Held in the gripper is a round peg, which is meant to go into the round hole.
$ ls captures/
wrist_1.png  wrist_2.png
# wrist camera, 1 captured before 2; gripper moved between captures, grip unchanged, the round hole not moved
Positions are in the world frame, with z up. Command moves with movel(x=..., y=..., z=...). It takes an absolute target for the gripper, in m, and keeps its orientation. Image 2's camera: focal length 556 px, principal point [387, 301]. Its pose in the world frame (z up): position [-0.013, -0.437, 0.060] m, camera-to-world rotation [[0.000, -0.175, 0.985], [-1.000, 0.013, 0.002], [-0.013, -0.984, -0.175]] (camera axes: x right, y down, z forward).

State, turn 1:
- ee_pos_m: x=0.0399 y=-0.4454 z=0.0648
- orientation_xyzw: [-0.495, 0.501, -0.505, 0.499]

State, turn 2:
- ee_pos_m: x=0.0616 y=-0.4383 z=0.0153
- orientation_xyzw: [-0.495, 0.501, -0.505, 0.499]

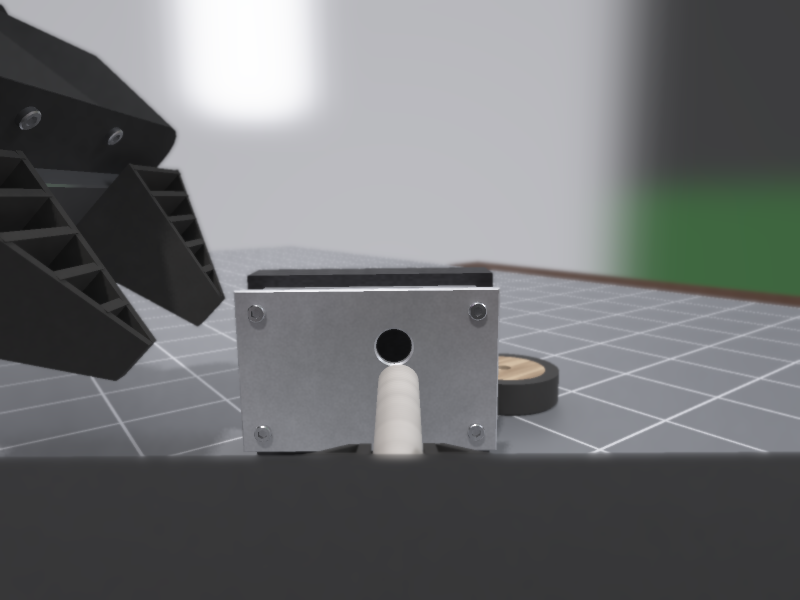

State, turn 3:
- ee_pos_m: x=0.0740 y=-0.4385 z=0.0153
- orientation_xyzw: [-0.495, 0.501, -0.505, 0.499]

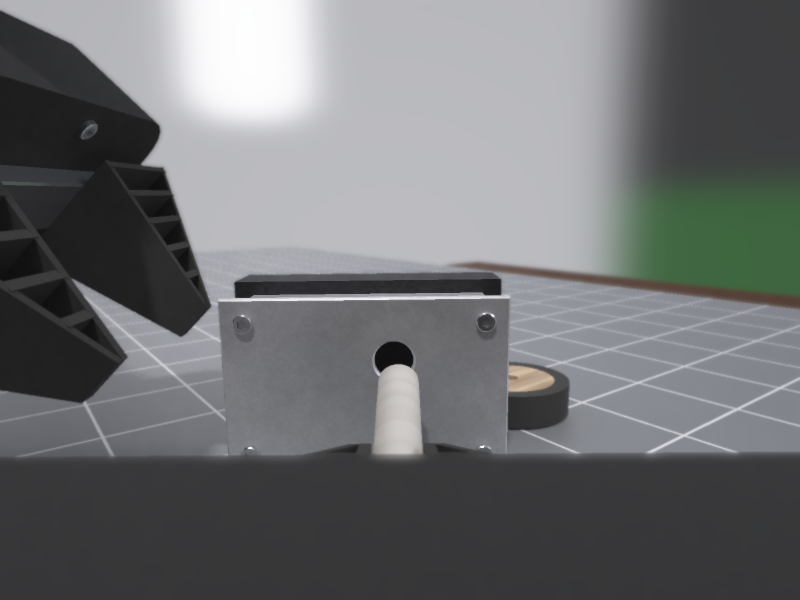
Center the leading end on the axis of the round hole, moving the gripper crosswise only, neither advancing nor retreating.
movel(x=0.0740, y=-0.4376, z=0.0174)
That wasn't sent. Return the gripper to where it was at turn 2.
movel(x=0.0616, y=-0.4383, z=0.0153)
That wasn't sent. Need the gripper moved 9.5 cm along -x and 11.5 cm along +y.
movel(x=-0.0210, y=-0.3235, z=0.0153)
